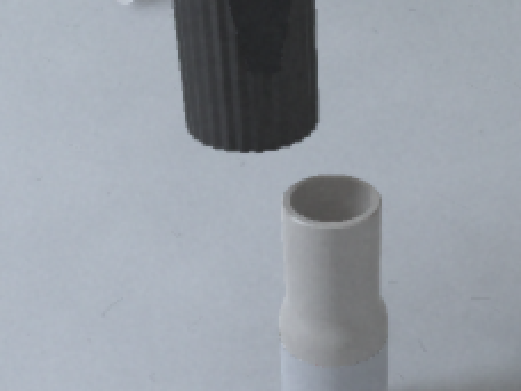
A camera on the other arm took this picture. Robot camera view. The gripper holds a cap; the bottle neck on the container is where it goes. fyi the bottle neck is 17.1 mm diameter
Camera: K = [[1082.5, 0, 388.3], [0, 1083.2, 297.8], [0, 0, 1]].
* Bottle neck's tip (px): x=331, y=199
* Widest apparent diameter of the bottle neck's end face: 101 px
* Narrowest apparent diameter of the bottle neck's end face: 54 px
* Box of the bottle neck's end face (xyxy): [280, 173, 381, 227]
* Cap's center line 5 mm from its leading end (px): x=251, y=94
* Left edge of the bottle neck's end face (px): x=280, y=201
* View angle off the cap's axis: 63 deg
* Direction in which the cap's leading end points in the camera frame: [-0.01, 0.80, 0.60]
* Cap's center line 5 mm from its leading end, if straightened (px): x=251, y=94
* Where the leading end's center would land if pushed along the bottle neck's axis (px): x=255, y=163
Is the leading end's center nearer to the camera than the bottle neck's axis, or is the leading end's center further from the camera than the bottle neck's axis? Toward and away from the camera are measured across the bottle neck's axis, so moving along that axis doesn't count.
Further
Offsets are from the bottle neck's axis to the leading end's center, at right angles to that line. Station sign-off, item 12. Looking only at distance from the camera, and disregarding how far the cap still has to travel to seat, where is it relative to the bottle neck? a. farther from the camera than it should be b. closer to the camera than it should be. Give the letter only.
a
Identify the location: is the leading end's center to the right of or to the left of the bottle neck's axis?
Left
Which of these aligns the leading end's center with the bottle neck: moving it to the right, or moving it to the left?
Right
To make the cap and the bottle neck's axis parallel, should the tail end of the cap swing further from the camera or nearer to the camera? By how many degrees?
Nearer, 1 deg
